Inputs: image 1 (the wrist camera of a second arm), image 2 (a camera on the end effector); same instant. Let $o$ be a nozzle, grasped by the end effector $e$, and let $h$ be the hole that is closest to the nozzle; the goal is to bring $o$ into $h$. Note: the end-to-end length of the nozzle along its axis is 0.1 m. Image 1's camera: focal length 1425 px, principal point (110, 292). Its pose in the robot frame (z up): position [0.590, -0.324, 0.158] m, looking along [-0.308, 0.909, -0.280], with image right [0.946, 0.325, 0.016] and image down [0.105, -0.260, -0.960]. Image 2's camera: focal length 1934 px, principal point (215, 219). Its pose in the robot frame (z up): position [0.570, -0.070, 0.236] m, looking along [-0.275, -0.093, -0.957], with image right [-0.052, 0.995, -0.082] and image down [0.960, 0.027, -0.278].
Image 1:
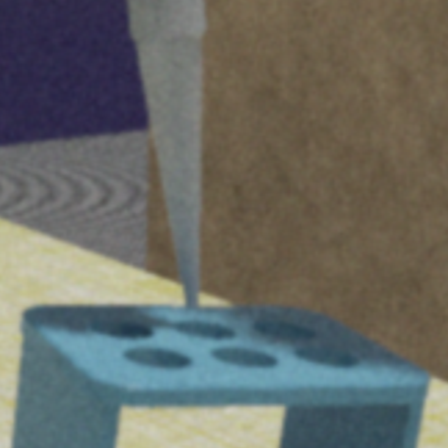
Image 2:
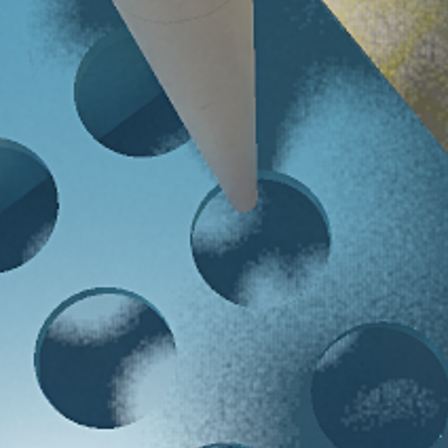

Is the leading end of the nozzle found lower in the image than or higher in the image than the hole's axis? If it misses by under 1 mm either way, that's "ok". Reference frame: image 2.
higher
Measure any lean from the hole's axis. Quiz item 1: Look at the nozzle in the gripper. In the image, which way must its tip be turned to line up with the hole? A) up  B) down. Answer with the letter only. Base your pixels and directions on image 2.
A
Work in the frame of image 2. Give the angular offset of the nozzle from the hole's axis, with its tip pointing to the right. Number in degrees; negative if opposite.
6
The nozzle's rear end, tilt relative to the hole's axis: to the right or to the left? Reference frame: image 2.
left
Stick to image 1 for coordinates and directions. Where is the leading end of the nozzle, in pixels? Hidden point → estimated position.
(192, 307)
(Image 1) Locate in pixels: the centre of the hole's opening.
(204, 329)
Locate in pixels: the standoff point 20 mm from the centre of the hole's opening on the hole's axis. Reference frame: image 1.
(218, 223)
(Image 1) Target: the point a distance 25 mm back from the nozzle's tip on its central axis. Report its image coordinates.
(180, 173)
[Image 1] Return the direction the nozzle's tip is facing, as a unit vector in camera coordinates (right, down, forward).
[0.10, 0.95, 0.29]
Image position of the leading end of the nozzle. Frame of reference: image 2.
(243, 199)
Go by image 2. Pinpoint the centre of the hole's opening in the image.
(260, 238)
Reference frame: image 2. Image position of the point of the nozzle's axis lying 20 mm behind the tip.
(214, 94)
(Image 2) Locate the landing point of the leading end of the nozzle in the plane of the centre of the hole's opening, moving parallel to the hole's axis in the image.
(243, 209)
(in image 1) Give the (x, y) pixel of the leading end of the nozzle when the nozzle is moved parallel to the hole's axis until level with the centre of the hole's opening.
(189, 329)
